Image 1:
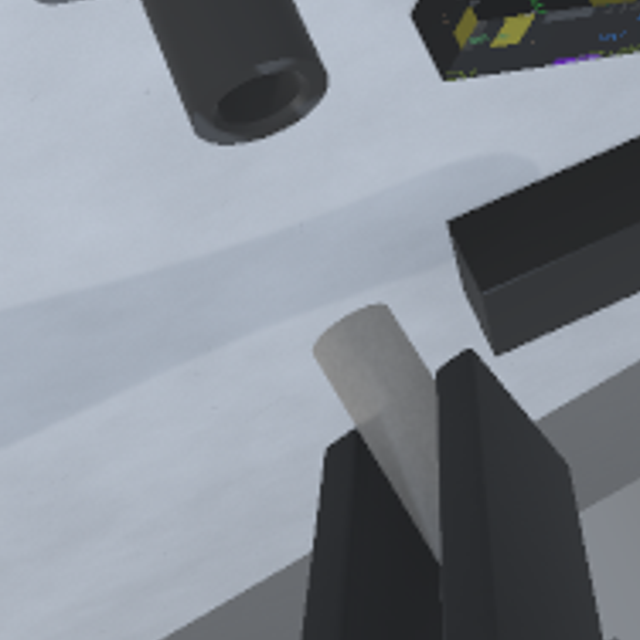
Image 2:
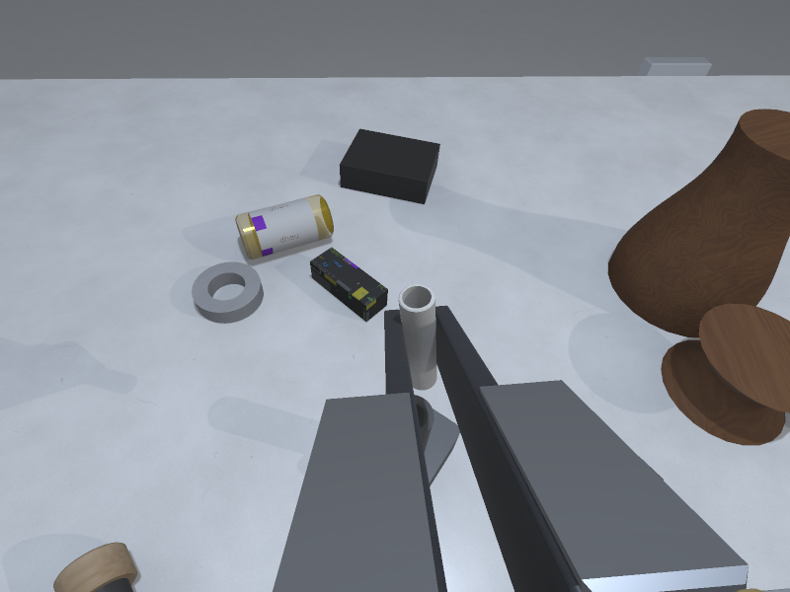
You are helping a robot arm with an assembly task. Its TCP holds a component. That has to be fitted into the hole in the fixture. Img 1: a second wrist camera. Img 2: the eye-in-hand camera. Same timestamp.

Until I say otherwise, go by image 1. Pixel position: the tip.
[351, 331]

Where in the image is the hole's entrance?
[261, 103]

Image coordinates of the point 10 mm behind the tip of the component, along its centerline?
[393, 398]

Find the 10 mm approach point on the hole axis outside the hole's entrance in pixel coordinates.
[288, 165]

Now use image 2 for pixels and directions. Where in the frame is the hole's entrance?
[411, 414]

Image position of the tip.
[422, 377]

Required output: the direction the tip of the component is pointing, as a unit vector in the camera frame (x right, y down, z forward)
[0.08, 0.65, 0.76]

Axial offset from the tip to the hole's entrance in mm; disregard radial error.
34.2 mm

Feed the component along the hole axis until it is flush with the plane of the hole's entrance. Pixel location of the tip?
[414, 416]

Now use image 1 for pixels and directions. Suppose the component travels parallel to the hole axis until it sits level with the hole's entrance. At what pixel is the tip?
[253, 105]

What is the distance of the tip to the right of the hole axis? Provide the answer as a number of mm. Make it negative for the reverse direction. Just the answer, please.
-1.1

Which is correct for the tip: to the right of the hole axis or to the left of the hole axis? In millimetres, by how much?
left, 1.1 mm
